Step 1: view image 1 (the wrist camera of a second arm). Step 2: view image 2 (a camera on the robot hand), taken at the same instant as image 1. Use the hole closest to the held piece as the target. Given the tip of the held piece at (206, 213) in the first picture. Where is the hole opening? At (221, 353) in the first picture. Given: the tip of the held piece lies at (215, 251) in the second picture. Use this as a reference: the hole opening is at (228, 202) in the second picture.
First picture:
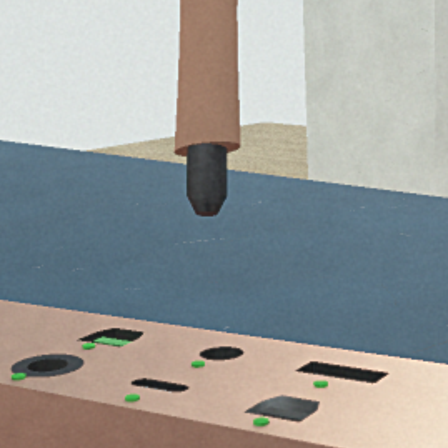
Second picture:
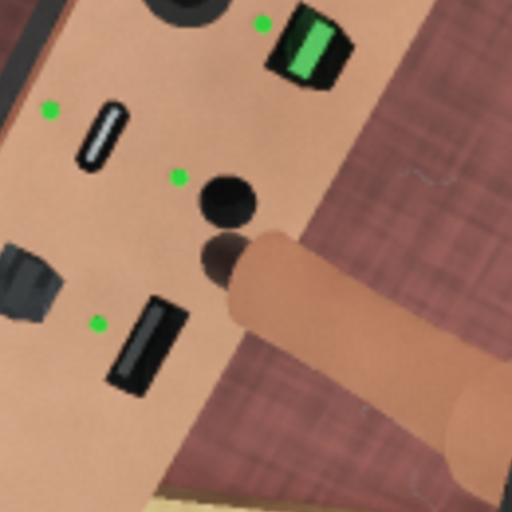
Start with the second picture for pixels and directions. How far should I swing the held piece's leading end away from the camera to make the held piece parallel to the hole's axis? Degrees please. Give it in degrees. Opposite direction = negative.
3

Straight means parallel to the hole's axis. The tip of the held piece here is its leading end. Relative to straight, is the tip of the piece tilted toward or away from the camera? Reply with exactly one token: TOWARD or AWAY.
TOWARD

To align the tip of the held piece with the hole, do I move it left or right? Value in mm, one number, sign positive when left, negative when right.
-2.0

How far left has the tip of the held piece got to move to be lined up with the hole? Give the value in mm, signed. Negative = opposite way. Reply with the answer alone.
-2.0

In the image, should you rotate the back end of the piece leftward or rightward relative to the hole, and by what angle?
Leftward, 25°

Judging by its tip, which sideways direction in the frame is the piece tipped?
Left

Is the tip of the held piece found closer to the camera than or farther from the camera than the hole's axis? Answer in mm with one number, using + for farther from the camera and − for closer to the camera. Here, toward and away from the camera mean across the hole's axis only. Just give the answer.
-1.2
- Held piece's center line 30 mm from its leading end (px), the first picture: (208, 18)
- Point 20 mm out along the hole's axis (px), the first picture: (215, 220)
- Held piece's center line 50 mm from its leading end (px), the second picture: (479, 412)
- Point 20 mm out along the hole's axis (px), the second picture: (235, 256)
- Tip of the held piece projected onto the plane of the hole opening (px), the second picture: (209, 193)
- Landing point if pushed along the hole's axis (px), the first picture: (213, 357)
